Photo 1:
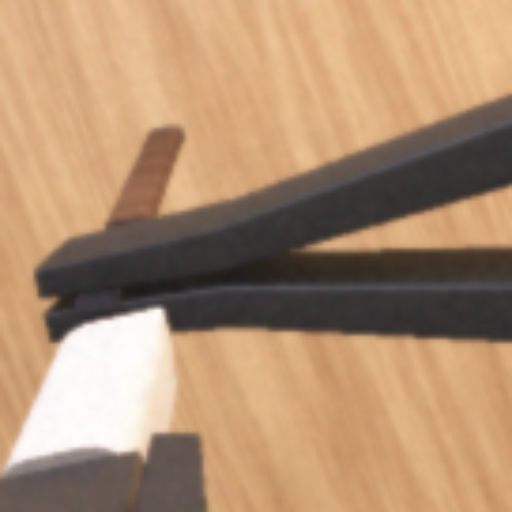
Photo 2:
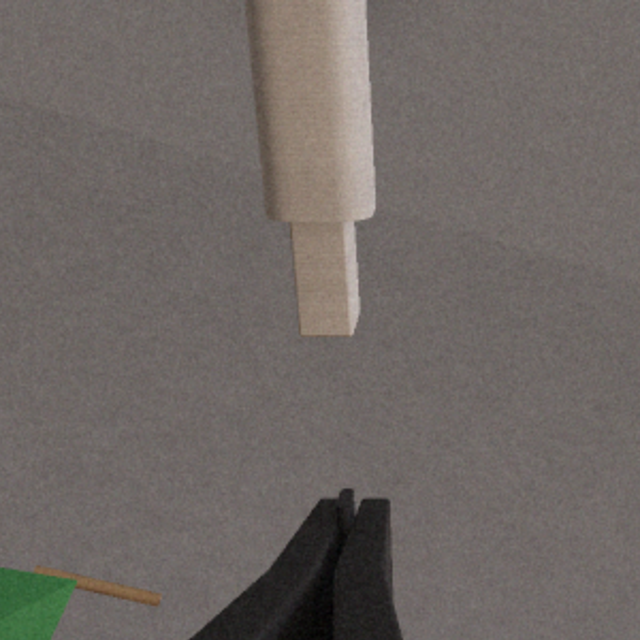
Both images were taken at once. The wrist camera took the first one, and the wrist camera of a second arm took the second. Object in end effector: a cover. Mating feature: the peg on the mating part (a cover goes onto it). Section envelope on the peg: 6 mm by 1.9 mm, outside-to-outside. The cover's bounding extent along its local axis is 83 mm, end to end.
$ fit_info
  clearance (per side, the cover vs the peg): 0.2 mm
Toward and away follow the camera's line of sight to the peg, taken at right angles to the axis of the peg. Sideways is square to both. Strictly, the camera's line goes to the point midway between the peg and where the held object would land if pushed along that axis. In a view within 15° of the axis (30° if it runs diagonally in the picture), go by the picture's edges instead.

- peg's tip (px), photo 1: x=96, y=304
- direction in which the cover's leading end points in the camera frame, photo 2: [0.00, 0.89, 0.45]

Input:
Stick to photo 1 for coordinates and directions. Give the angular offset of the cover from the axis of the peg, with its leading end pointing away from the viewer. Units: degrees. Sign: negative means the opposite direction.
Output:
0
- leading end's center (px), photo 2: x=330, y=325
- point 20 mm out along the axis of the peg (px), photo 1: x=79, y=344

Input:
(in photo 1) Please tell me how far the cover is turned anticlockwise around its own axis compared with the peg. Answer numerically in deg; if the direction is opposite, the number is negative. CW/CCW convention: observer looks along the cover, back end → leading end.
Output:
2
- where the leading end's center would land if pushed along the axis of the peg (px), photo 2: x=345, y=521
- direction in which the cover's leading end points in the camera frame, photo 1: [0.00, -0.35, 0.94]
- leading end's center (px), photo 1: x=128, y=340
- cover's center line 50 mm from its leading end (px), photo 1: x=82, y=483

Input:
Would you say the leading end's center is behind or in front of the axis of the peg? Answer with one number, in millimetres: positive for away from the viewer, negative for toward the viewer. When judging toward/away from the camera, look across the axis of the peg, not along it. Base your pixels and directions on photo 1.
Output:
-4.5
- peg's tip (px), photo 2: x=345, y=497
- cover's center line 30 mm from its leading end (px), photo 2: x=309, y=45
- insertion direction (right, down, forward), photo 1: [0.00, -0.35, 0.94]
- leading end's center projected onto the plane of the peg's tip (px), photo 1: x=144, y=288
